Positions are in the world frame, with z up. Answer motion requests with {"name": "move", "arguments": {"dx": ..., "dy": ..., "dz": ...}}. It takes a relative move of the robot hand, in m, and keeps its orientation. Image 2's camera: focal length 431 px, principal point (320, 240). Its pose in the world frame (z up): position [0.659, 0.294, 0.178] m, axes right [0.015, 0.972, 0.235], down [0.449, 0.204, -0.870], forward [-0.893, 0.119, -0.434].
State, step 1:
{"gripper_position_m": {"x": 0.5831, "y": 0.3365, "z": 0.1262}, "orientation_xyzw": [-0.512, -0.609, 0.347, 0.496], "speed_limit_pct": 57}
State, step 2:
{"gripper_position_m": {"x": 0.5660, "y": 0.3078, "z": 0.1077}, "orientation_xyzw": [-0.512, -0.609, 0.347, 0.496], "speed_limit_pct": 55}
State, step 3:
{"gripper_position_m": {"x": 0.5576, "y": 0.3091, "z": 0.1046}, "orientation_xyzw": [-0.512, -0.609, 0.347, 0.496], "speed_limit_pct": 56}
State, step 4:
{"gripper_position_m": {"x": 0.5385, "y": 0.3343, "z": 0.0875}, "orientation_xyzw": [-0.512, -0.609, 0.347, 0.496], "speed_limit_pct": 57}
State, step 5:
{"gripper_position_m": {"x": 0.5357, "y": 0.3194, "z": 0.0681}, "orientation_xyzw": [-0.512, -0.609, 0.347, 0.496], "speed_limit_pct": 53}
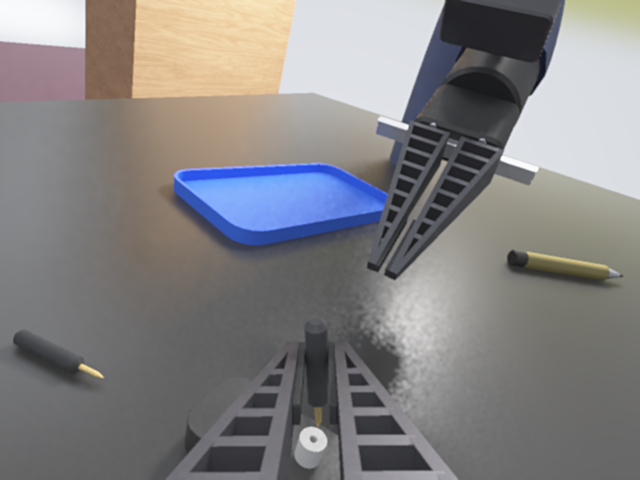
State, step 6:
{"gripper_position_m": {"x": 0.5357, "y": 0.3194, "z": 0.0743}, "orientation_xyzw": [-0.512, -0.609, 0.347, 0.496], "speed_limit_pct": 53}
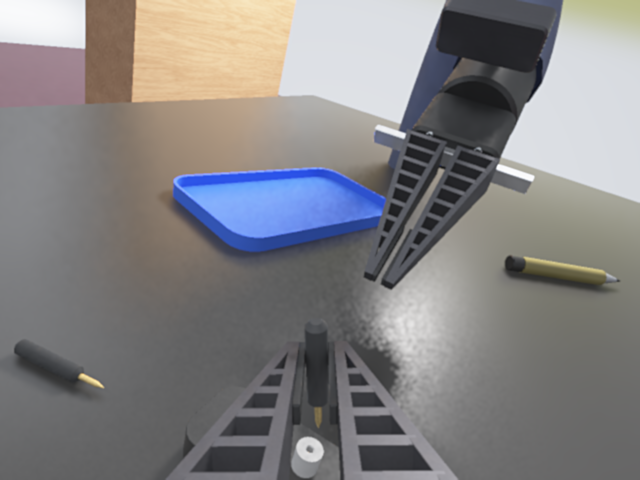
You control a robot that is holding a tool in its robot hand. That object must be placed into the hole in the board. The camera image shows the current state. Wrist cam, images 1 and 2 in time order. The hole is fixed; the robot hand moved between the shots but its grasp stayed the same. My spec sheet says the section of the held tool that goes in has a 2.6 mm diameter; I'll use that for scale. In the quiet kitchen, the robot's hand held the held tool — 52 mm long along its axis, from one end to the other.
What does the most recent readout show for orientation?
[-0.512, -0.609, 0.347, 0.496]
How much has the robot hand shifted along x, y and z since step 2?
{"x": -0.0303, "y": 0.0116, "z": -0.0334}
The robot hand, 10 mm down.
{"name": "move", "arguments": {"dx": 0.0000, "dy": 0.0000, "dz": -0.0100}}
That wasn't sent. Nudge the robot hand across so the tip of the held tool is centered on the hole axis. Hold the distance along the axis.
{"name": "move", "arguments": {"dx": -0.0013, "dy": 0.0000, "dz": 0.0000}}
